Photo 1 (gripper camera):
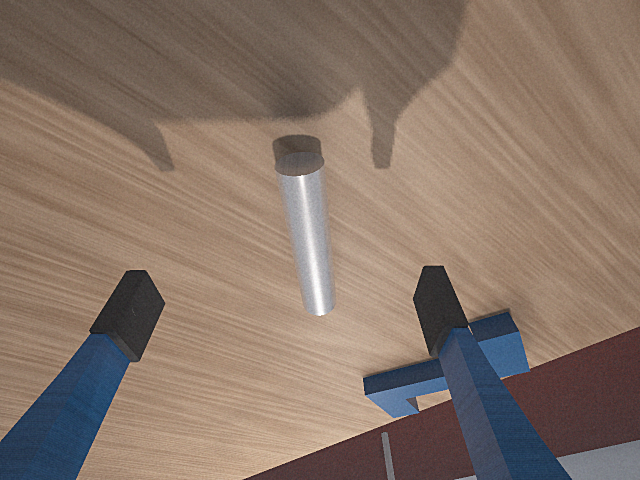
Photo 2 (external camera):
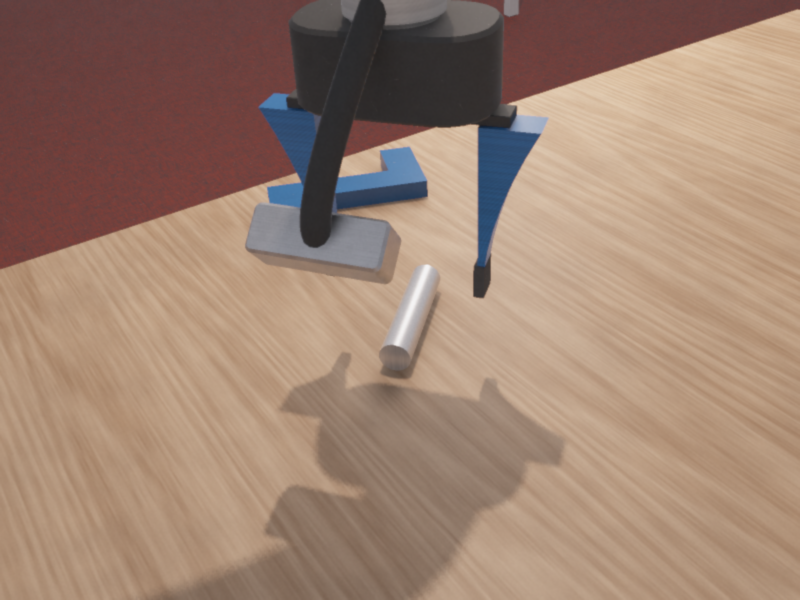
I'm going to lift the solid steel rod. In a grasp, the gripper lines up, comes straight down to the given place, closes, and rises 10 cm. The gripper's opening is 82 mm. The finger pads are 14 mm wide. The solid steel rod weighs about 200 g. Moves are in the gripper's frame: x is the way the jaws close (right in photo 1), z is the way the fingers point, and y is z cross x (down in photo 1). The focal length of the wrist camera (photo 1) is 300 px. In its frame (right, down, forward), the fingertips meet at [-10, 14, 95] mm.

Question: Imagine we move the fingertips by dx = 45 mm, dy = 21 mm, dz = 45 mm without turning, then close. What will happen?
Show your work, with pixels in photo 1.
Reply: Open fingertips: [305, 240] and [478, 237]
Their height above the table: 9 mm
Way in: a finger hits the solid steel rod at [302, 242].
Answer: A finger hits the solid steel rod on the way in.

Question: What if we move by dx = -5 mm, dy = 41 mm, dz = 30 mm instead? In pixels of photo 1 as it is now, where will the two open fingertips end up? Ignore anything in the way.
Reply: [202, 293] and [373, 290]

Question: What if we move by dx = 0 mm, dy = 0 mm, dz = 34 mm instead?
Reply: [190, 220] and [395, 217]

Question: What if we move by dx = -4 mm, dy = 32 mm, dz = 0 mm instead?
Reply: [178, 340] and [389, 337]

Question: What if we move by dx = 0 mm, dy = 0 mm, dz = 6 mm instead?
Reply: [164, 273] and [412, 269]

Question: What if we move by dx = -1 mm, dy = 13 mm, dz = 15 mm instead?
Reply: [184, 277] and [398, 274]

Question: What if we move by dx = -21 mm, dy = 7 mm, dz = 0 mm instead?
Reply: [101, 301] and [350, 297]

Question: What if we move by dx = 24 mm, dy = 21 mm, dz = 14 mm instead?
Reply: [252, 292] and [457, 288]
